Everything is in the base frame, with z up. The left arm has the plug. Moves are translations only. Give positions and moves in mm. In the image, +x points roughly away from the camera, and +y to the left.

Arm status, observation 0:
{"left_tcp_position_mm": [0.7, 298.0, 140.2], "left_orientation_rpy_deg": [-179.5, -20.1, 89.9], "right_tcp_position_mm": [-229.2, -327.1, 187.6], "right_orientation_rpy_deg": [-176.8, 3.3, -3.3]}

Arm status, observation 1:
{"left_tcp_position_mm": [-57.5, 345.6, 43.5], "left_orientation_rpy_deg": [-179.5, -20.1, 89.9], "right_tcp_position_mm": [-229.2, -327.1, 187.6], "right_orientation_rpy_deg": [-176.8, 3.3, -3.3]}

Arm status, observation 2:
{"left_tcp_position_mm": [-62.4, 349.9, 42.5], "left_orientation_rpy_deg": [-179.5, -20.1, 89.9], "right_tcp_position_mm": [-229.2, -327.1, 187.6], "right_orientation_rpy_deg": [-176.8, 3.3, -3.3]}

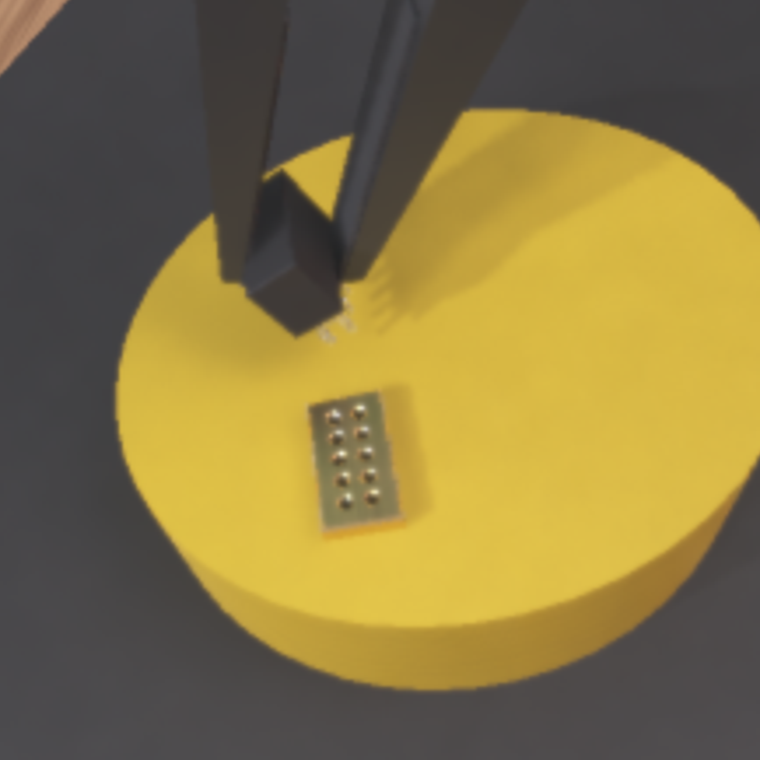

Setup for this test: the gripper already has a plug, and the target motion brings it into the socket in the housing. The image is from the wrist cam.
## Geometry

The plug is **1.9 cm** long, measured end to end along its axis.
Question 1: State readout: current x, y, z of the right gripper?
[-229.2, -327.1, 187.6]
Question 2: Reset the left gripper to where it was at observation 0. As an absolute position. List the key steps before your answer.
Now at [-62.4, 349.9, 42.5]
Move by [63.1, -51.9, 97.7]
x: -62.4 + 63.1 = 0.7
y: 349.9 - 51.9 = 298.0
z: 42.5 + 97.7 = 140.2
Final answer: [0.7, 298.0, 140.2]
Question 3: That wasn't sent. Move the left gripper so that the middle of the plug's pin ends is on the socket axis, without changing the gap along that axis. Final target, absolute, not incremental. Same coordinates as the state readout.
[-88.9, 351.3, 42.5]
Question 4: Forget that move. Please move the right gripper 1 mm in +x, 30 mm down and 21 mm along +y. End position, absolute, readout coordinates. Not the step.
[-228.2, -306.1, 157.6]
